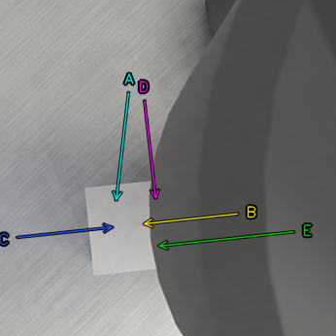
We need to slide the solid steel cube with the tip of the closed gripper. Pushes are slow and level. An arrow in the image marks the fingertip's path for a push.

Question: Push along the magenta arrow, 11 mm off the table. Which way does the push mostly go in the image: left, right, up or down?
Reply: down

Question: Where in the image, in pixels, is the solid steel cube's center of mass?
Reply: (130, 225)

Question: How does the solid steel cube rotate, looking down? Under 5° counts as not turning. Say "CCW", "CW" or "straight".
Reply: CW
